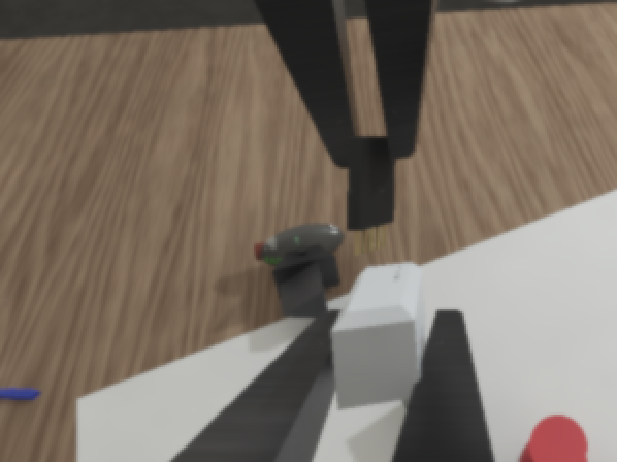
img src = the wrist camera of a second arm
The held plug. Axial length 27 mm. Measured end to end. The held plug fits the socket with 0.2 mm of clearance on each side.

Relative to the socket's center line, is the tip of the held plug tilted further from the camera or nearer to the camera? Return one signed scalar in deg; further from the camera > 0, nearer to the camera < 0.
-2

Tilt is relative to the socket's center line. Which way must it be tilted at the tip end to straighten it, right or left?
right

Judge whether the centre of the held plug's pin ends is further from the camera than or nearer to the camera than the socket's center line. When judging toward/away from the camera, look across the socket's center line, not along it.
Further

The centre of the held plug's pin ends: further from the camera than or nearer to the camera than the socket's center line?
Further

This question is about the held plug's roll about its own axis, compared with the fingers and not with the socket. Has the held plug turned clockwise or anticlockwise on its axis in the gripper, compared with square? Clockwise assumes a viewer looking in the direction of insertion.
Clockwise

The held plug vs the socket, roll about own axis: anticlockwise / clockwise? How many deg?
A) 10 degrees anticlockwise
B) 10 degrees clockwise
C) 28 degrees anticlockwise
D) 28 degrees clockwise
D
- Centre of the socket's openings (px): (397, 273)
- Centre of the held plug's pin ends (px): (370, 250)
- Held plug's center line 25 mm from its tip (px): (373, 143)
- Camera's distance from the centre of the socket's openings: 13.9 cm
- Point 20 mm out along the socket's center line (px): (389, 179)
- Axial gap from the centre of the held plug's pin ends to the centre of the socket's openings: 2.1 mm
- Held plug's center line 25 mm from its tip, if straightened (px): (362, 144)
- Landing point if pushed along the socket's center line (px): (371, 259)
